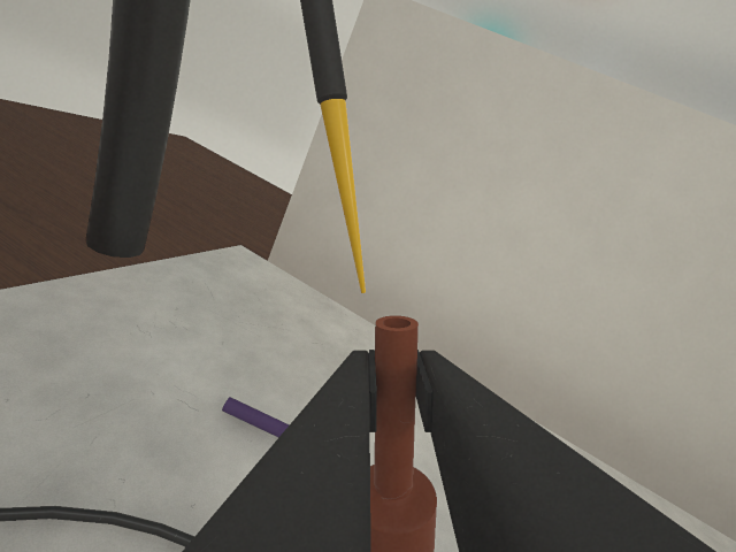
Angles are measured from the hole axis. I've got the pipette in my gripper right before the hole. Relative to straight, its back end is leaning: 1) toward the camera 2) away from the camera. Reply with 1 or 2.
2
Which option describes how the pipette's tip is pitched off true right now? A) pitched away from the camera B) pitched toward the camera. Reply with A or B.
B
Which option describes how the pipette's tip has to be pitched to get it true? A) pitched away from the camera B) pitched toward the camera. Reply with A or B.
A
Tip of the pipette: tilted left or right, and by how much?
Right by 9°
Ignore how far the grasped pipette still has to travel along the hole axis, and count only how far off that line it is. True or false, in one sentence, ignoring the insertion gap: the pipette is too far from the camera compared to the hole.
True, it is too far from the camera.
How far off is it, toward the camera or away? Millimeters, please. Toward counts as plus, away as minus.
-6 mm
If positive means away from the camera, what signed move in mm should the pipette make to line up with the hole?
-6 mm
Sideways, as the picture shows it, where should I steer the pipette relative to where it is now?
Further right
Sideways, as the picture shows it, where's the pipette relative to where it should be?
Too far left
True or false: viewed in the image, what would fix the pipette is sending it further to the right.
True
